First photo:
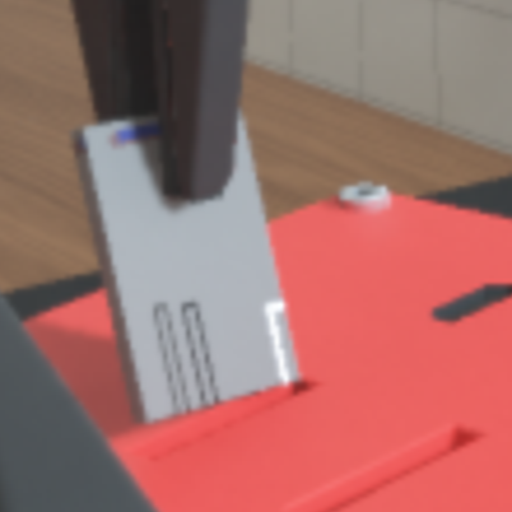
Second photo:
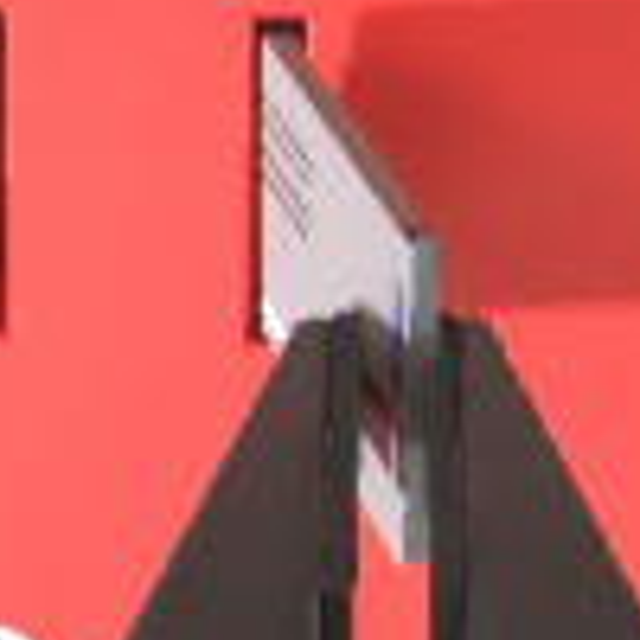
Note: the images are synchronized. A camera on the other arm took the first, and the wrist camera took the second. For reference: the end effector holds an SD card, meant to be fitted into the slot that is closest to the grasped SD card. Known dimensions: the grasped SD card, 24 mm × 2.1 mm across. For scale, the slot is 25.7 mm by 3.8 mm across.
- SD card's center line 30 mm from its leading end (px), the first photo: (159, 132)

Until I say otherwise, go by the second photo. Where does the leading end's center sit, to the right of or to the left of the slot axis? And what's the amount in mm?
0 mm
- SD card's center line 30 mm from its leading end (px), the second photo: (410, 394)
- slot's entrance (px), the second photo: (277, 186)
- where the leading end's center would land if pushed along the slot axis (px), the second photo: (277, 176)

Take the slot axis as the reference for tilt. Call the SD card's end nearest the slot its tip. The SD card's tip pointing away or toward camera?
toward

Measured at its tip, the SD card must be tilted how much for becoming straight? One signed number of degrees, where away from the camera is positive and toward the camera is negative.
+5°
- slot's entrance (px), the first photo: (224, 416)
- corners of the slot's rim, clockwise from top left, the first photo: (127, 449), (292, 375), (318, 383), (153, 459)
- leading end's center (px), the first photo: (219, 402)
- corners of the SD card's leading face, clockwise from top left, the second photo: (262, 36), (290, 32), (289, 324), (262, 328)
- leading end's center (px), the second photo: (276, 185)

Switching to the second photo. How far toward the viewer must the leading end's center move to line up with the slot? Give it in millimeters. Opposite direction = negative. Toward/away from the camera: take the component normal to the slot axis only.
-1
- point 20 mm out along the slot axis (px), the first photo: (214, 243)

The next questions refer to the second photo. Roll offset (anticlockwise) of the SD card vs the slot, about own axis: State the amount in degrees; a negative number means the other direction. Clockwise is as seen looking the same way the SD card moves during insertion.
2

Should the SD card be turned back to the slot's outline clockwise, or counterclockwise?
clockwise
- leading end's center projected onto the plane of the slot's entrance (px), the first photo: (220, 418)
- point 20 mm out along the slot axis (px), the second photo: (265, 289)

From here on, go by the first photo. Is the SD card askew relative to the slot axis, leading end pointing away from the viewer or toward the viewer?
toward
